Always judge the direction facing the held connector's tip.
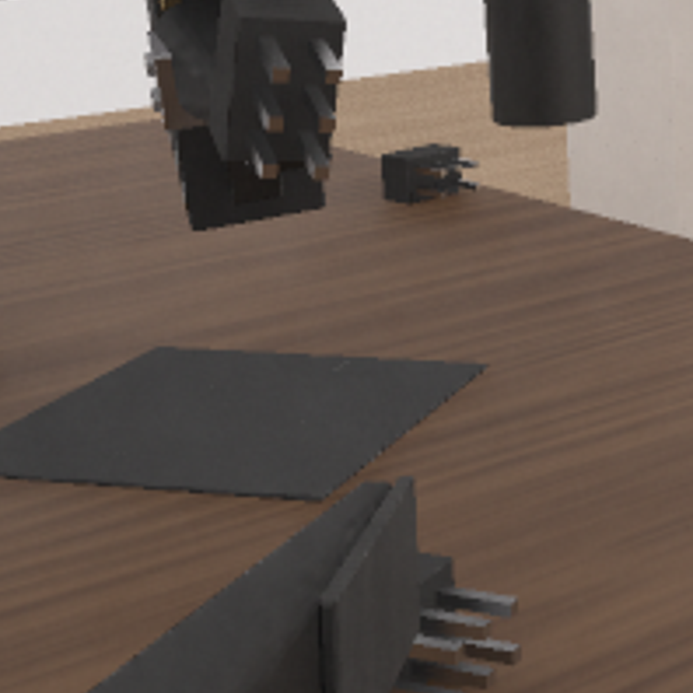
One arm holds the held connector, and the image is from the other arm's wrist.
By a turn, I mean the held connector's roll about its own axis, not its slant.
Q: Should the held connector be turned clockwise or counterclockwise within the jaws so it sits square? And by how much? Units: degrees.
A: 13° counterclockwise
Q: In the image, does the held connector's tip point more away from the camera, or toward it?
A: Toward
